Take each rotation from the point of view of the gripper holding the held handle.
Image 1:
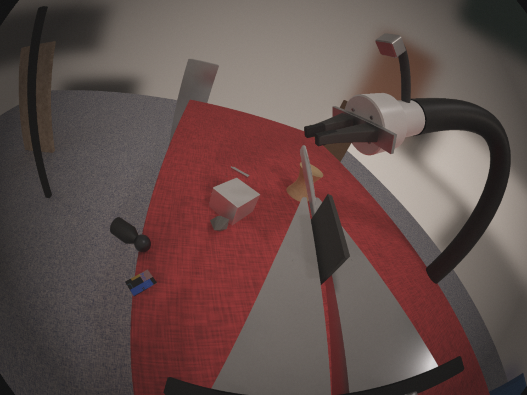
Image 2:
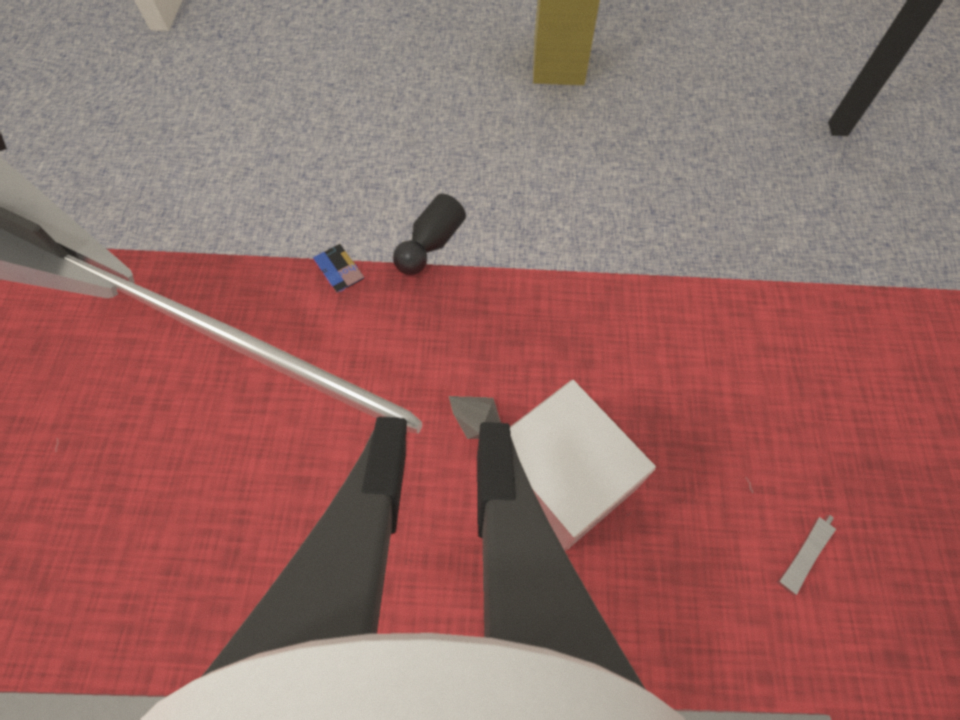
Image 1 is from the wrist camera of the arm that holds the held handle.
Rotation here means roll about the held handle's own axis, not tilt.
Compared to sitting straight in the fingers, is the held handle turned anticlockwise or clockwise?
Clockwise
